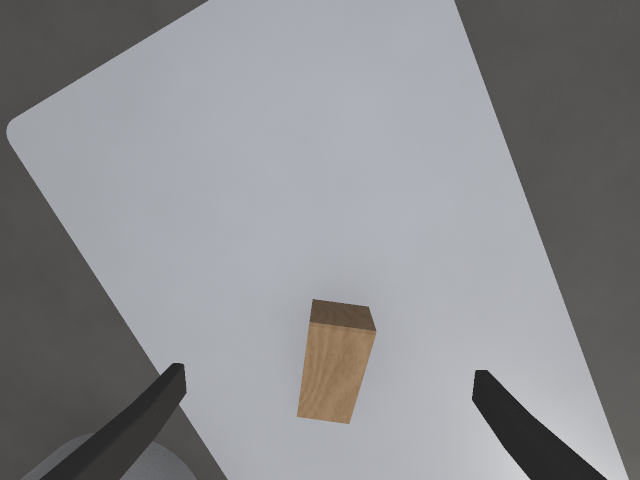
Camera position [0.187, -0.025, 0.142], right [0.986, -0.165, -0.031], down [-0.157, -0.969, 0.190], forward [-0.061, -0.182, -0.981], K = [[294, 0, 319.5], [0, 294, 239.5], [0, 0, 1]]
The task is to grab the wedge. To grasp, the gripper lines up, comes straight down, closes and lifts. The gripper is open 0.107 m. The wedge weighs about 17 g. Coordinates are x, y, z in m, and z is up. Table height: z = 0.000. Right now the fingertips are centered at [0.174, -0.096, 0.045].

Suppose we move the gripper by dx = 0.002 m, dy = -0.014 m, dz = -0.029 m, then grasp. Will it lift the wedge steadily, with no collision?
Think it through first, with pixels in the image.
Open fingertips: [226, 364] and [450, 369]
Their height above the table: 0.016 m
Way in: clear.
The fingers overlap it by 0.004 m from their tips.
Width at the pads: 0.029 m
Once gripped, the pads press on it about 15° from head-on.
Weight: about 17 g
Center of mass: [334, 356], 0.002 m horizontally from the middle of where it's gripped
The pads can hold that.
Answer: Yes.

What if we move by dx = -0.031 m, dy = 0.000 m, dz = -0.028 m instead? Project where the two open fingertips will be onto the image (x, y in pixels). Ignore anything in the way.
[151, 349] and [377, 353]

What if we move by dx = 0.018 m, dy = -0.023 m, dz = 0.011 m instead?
[236, 451] and [547, 461]

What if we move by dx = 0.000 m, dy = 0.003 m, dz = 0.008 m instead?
[171, 387] and [484, 394]

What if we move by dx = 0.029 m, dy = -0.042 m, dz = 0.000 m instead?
[281, 462] and [557, 470]

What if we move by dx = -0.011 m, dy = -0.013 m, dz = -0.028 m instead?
[198, 367] and [422, 372]

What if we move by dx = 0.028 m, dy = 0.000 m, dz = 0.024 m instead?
[237, 419] and [614, 430]

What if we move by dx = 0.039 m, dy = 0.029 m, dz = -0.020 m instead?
[280, 273] and [541, 276]
